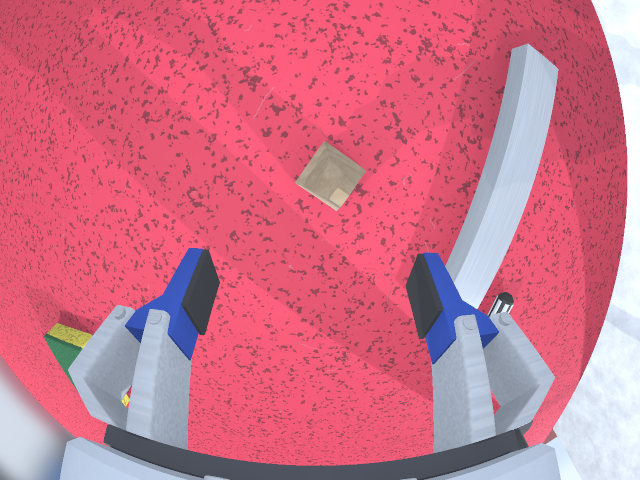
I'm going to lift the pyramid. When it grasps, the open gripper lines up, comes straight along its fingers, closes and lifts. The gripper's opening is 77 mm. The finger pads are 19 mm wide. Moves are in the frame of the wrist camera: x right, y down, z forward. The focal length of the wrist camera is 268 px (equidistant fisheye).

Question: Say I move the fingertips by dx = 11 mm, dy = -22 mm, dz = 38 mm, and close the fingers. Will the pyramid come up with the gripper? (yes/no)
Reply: no

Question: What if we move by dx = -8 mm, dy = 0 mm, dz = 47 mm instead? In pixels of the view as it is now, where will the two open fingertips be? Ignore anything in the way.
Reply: (232, 258) and (369, 261)

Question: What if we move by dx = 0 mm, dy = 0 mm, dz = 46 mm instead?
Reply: (246, 258) and (383, 261)

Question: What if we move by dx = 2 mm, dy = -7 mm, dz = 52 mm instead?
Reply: (252, 245) and (385, 248)

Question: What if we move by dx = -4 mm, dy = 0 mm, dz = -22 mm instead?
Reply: (179, 272) and (421, 277)
